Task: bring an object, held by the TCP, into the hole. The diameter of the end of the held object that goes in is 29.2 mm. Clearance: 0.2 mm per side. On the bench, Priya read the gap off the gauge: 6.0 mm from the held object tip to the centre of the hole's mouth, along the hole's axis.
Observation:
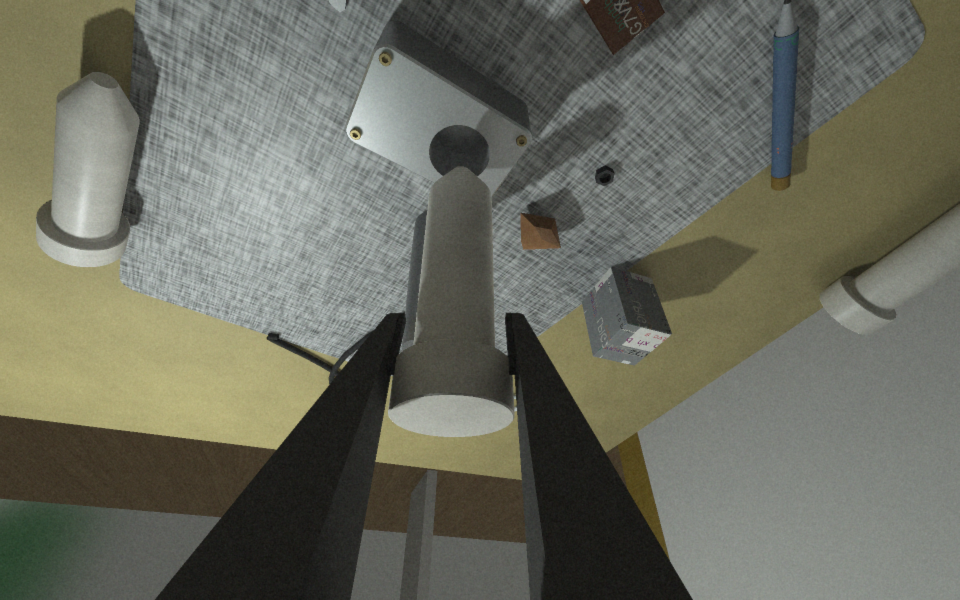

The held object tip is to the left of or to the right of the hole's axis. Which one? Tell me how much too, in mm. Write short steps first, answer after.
Tip at x=461, y=174, hole at x=459, y=154
Gap along the axis ≈ 6.0 mm
Pushed straight in, it lands at x=461, y=167
Its miss has a component of 3.1 px to the right
Scale that way ≈ 2.04 px/mm
Offset = 3.1 / 2.04 = 1.5 mm
Answer: 1.5 mm right

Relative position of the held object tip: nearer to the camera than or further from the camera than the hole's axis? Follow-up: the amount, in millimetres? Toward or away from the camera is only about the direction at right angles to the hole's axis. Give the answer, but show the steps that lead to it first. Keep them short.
Tip at x=461, y=174, hole at x=459, y=154
Gap along the axis ≈ 6.0 mm
Pushed straight in, it lands at x=461, y=167
Its miss has a component of 13.1 px further from the camera
Scale that way ≈ 1.84 px/mm
Offset = 13.1 / 1.84 = 7.1 mm
Answer: 7.1 mm further

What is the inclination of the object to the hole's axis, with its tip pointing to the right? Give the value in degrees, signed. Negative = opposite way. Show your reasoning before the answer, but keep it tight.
Tip at x=461, y=174
50 mm back along its center line: x=458, y=251
If it were straight, that would be at x=457, y=241
The difference has a component of 1.9 px to the right
At about 2.41 px/mm, that's 1.9 / 2.41 = 0.8 mm
Its back end leans asin(0.8 / 50) = 1° that way, so its tip points to the left
Answer: -1

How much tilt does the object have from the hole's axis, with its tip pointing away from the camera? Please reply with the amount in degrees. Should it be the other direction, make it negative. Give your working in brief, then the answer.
If it were straight, the object would be seen about 32° from end-on
It's seen about 39° from end-on
Its back end leans 39 - 32 = 7° further from the camera, so its tip points nearer to the camera
Answer: -7

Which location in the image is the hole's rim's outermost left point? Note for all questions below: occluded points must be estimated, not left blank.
x=429, y=151

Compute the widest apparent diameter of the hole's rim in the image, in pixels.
61

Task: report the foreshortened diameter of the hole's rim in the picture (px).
55

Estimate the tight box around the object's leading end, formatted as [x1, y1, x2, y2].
[451, 166, 471, 182]

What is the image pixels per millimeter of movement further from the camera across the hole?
1.9

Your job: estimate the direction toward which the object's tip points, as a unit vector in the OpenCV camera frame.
[0.00, -0.82, 0.57]

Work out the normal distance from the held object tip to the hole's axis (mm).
7.3
